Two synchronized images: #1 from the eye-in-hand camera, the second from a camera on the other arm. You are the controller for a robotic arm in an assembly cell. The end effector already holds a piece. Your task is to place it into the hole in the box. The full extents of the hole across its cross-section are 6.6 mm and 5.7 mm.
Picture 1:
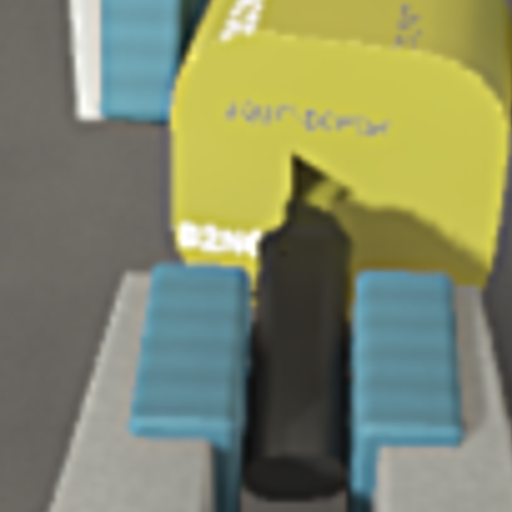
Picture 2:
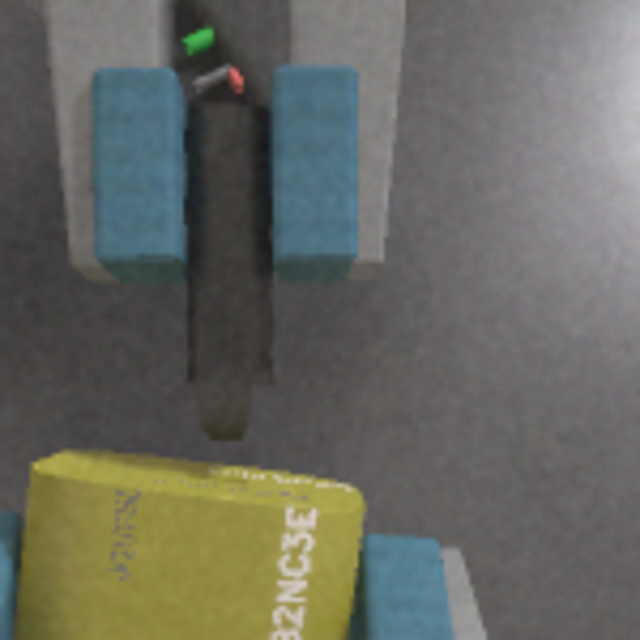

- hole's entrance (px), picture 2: [226, 479]
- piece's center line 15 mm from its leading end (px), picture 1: [301, 341]
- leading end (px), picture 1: [306, 210]

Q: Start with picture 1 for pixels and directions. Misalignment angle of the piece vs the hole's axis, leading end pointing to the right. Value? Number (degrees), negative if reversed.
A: -8

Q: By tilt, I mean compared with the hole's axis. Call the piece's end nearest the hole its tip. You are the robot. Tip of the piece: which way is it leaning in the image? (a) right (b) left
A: b
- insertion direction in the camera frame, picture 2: [-0.12, 0.99, 0.12]
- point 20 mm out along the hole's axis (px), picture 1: [271, 342]
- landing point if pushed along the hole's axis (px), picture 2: [226, 479]
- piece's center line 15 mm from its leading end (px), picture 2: [229, 266]
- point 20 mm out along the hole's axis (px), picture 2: [254, 248]
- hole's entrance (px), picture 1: [312, 187]
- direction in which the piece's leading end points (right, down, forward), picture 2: [0.01, 1.00, 0.05]
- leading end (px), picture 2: [231, 440]
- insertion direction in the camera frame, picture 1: [0.10, -0.58, 0.80]
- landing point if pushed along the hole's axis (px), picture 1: [312, 186]

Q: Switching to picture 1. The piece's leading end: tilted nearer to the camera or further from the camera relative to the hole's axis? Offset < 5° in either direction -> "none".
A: none

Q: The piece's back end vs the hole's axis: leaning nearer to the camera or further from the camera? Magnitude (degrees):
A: further, 2°

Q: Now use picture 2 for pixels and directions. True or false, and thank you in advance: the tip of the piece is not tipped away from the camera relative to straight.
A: True

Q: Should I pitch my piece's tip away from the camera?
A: Yes.
